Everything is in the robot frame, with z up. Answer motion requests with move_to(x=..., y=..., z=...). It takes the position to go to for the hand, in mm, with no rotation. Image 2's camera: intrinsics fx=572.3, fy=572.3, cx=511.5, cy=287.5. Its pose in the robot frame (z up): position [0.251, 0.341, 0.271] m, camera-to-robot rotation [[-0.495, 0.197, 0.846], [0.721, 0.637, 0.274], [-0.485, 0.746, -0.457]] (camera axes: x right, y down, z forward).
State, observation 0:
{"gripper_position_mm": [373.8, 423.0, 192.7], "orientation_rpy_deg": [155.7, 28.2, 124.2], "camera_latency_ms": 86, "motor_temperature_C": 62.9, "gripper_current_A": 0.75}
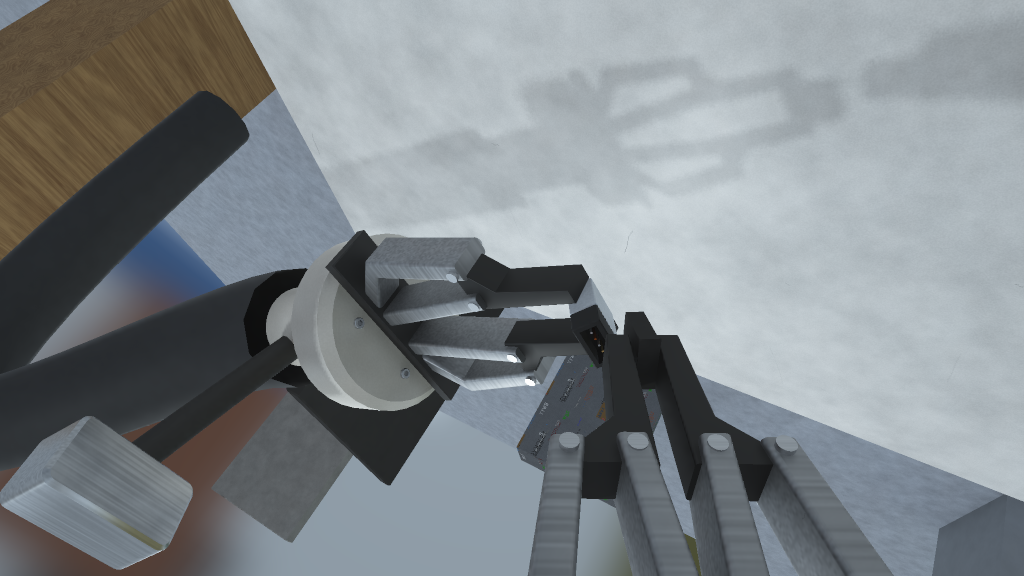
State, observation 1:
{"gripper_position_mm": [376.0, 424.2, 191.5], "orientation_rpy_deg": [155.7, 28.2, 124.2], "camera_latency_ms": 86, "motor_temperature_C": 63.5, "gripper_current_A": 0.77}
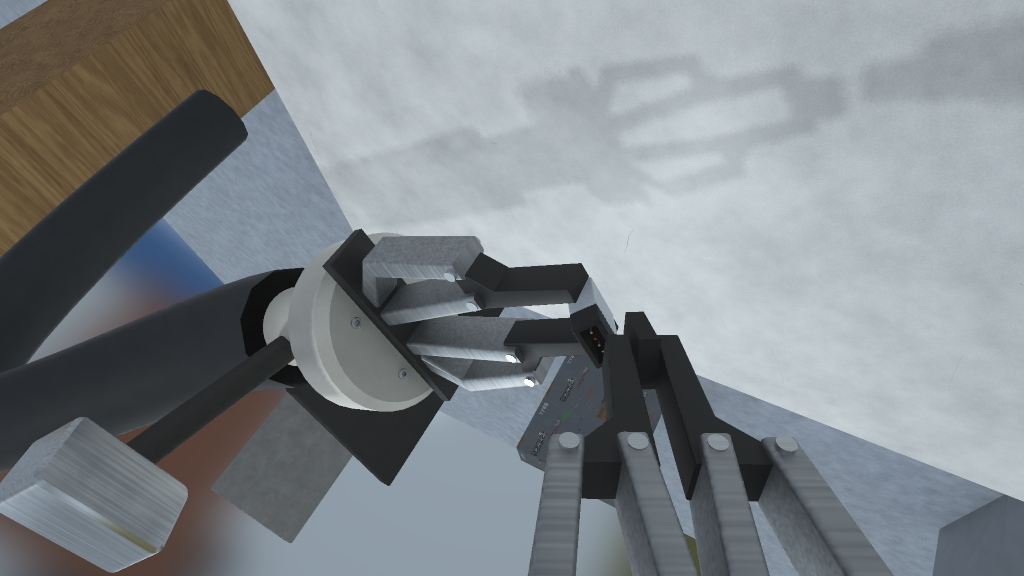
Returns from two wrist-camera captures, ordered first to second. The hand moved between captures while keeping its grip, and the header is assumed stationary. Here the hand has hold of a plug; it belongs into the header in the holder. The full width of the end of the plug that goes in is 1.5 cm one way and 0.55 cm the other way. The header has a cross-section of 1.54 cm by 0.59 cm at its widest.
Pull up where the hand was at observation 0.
[373.8, 423.0, 192.7]
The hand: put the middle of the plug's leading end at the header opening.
move_to(x=387.9, y=422.5, z=195.8)
